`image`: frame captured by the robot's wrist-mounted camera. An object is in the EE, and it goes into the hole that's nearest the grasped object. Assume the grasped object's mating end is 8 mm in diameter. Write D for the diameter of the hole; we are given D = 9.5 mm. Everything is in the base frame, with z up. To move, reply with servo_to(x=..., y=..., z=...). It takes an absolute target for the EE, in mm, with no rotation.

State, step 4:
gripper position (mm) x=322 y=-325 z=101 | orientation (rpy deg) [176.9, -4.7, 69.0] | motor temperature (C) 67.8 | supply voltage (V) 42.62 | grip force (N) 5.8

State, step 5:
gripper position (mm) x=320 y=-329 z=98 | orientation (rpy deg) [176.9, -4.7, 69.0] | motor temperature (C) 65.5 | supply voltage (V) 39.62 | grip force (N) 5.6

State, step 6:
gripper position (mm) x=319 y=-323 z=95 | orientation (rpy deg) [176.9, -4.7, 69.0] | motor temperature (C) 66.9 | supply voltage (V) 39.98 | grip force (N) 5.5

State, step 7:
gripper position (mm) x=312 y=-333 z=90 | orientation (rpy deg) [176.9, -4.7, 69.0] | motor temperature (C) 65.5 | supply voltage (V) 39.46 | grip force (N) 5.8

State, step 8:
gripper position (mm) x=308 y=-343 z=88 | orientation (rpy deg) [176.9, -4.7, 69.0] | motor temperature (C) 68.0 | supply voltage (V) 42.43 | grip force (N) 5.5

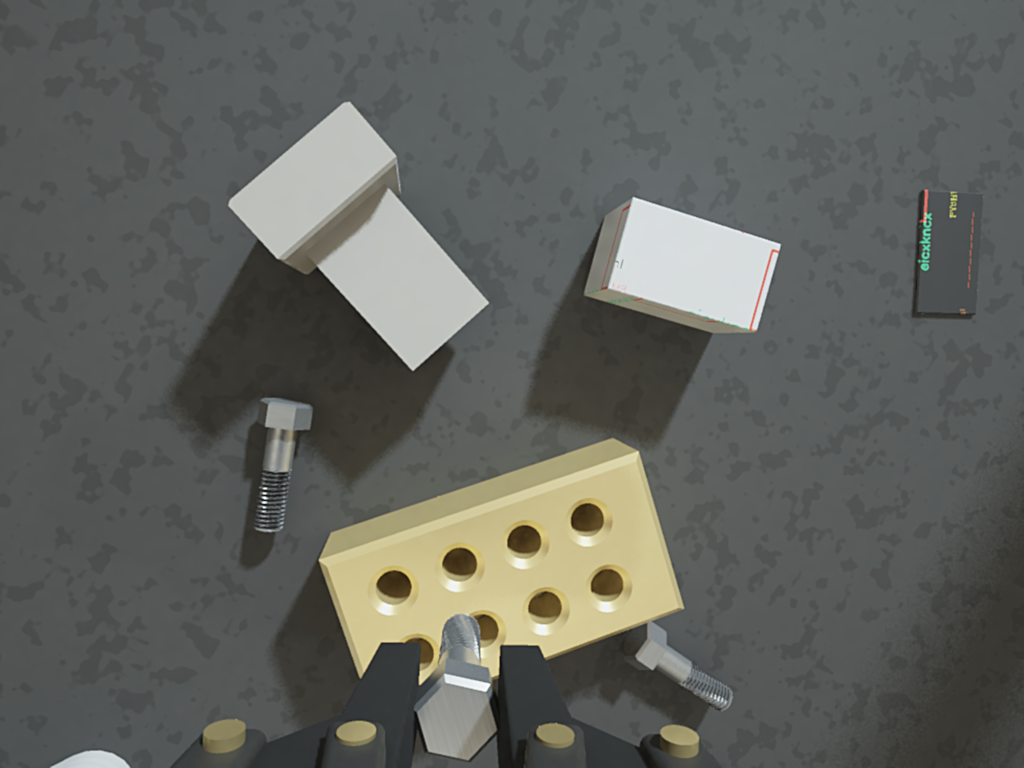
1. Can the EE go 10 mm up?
servo_to(x=308, y=-343, z=98)
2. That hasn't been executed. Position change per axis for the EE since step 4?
x=-14 y=-18 z=-13
